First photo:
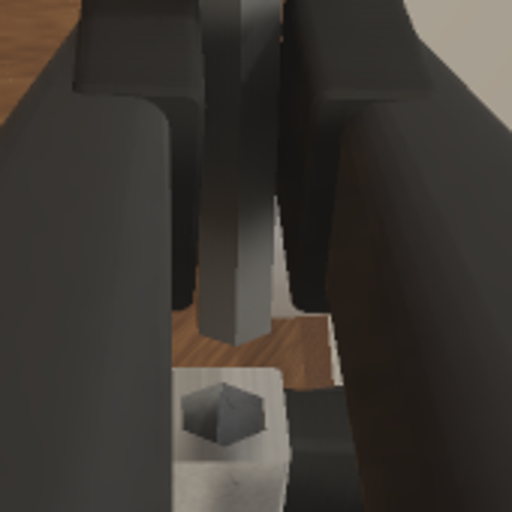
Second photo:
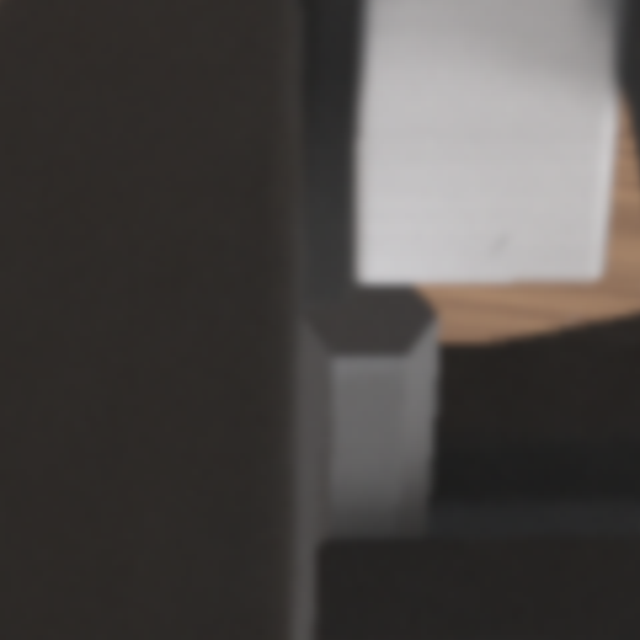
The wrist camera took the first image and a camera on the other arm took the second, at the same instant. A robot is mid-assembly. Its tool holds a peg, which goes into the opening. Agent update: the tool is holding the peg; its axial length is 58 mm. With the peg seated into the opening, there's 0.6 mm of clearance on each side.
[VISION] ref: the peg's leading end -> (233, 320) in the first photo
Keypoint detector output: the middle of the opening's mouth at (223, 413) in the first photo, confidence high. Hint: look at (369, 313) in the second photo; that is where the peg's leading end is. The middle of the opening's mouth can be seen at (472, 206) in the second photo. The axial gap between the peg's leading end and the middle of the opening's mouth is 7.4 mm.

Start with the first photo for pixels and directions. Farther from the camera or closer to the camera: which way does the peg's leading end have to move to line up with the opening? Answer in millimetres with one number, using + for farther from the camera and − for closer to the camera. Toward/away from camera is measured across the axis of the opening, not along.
-6
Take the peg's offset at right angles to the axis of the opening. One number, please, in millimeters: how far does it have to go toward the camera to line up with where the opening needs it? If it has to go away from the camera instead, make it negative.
+6 mm
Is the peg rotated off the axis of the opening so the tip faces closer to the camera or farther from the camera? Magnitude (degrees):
0°
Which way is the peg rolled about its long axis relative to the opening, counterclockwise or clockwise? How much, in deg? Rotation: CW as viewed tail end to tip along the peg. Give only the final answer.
0°
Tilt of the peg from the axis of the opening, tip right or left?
right
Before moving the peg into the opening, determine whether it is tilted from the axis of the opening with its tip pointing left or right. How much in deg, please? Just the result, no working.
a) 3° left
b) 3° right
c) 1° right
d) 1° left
b
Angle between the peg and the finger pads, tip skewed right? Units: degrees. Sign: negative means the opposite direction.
3
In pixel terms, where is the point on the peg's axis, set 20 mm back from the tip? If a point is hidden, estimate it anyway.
(236, 148)
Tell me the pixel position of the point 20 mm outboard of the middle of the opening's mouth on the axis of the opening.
(236, 253)
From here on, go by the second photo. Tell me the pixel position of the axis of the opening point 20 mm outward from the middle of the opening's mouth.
(459, 450)
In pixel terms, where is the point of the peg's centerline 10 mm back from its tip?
(365, 426)
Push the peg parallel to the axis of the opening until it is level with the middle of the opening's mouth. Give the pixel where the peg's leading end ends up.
(371, 216)
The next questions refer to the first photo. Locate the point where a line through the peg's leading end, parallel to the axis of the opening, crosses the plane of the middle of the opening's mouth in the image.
(228, 375)
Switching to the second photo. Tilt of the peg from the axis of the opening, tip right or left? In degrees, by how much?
1° right
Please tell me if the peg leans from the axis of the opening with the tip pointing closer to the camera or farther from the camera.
closer
